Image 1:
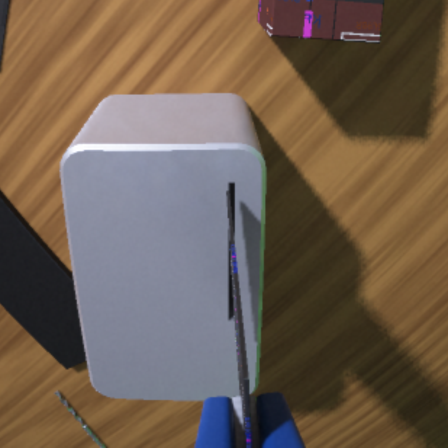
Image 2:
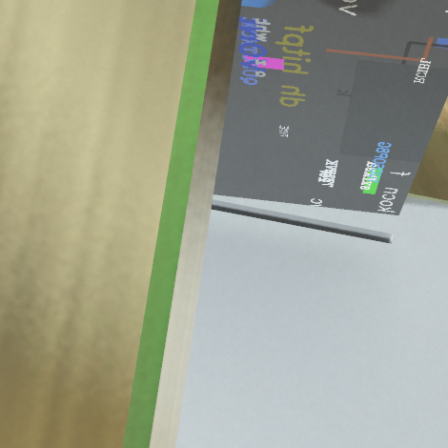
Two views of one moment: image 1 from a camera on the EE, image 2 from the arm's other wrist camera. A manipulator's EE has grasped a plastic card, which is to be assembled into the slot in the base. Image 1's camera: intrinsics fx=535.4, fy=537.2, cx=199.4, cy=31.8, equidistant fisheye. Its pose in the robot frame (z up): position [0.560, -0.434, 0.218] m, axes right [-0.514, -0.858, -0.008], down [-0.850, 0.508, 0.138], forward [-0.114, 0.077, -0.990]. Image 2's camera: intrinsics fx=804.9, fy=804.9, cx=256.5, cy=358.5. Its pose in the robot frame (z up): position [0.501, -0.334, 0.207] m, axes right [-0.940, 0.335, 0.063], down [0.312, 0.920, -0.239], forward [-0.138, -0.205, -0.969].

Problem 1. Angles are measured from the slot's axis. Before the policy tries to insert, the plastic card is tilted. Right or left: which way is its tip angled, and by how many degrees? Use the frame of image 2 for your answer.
Right, 4 degrees
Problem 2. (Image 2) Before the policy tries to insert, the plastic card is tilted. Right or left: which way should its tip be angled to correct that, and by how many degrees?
Left, 4 degrees
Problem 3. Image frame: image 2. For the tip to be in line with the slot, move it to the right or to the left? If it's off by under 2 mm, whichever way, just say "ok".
ok
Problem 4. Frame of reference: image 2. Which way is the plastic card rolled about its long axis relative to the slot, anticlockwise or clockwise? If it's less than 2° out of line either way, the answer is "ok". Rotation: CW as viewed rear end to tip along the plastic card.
anticlockwise
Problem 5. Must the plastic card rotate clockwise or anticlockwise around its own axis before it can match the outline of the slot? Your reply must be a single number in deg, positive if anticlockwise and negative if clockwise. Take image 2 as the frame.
-3
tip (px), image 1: x=232, y=267
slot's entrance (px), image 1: x=231, y=257
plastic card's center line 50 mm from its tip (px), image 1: x=241, y=364
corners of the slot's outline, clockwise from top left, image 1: x=228, y=183, x=235, y=183, x=234, y=320, x=228, y=320
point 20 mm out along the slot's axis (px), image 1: x=234, y=291
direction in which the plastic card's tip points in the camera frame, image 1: [0.01, -0.07, 1.00]
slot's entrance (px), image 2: x=251, y=211
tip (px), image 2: x=252, y=197
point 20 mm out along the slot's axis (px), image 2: x=258, y=162
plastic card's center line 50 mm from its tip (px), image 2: x=250, y=19
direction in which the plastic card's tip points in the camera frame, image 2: [0.00, 0.25, 0.97]
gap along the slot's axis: 6.4 mm
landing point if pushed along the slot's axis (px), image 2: x=250, y=211
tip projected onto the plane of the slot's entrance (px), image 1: x=231, y=256
